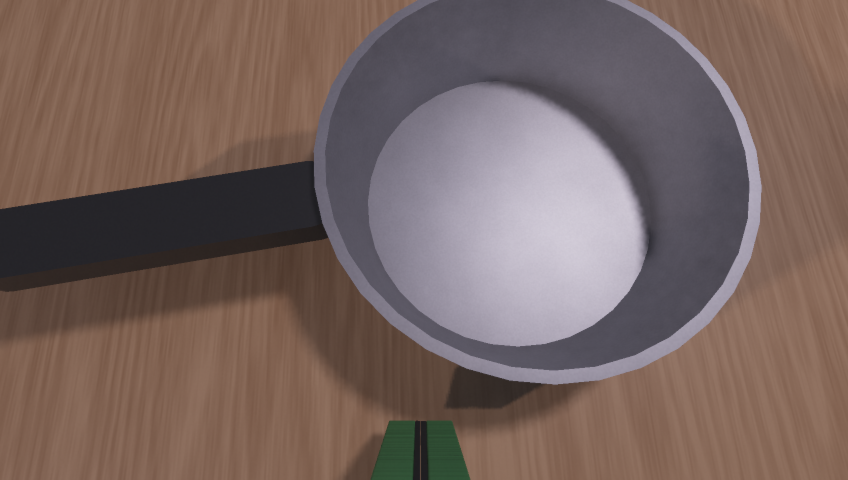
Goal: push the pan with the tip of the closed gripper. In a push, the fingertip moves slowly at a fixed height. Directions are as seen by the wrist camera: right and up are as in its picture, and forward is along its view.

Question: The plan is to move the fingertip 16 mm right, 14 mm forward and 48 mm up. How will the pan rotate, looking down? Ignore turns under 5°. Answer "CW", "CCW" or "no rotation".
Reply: no rotation

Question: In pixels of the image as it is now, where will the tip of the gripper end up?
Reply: (466, 285)

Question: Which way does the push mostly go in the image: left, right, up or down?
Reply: up

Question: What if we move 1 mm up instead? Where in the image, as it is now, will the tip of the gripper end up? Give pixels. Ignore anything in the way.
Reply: (420, 435)

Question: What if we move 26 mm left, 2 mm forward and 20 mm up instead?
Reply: (340, 374)
